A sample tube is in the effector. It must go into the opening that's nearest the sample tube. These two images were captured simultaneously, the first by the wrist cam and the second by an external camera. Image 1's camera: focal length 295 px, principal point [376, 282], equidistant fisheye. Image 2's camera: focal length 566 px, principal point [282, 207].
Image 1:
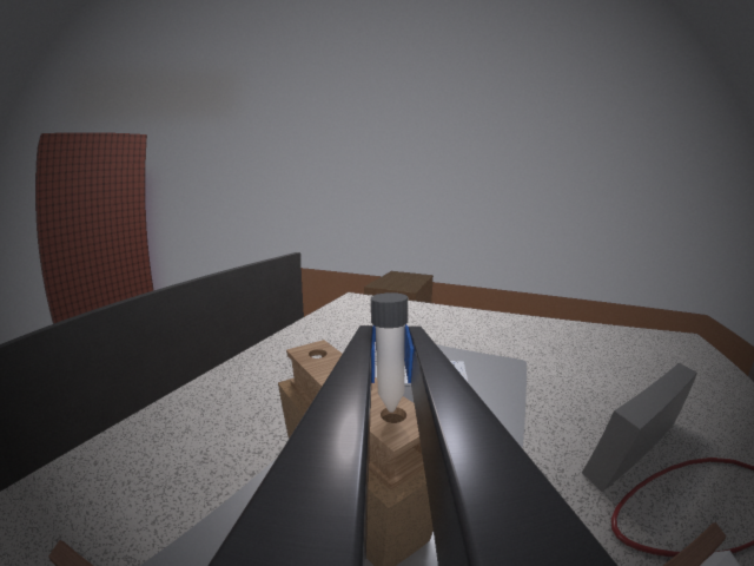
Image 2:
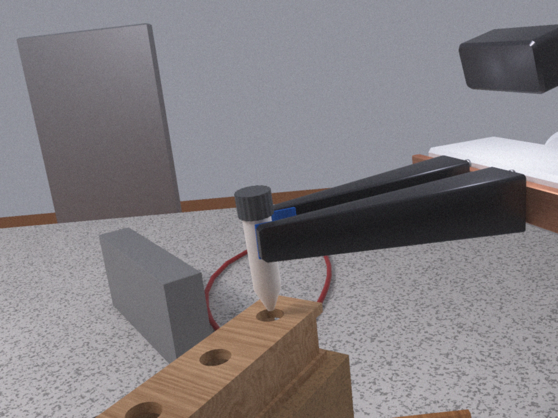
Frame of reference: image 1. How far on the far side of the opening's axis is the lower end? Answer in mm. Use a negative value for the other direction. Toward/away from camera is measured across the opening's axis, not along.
-0.6
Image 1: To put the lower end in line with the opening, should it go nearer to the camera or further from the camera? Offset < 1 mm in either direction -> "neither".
neither
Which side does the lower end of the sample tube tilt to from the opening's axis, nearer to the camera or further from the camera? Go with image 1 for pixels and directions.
nearer
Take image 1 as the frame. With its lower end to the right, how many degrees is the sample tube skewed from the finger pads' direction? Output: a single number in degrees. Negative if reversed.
+3
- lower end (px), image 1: [391, 410]
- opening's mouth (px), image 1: [393, 414]
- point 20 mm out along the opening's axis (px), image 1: [395, 383]
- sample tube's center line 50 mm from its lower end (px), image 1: [389, 317]
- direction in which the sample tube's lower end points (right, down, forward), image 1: [0.03, 0.98, 0.21]
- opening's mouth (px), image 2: [270, 314]
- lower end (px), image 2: [270, 309]
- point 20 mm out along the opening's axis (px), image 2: [265, 275]
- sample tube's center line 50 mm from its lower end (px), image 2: [255, 210]
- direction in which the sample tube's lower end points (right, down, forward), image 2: [0.13, 0.94, 0.33]
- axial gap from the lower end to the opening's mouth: 3.3 mm
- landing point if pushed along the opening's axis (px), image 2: [271, 315]
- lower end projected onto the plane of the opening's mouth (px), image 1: [391, 415]
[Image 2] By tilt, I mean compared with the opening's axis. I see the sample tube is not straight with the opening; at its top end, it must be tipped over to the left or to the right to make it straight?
It must be tipped to the right.
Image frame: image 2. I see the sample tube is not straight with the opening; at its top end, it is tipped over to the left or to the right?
It is tipped to the left.
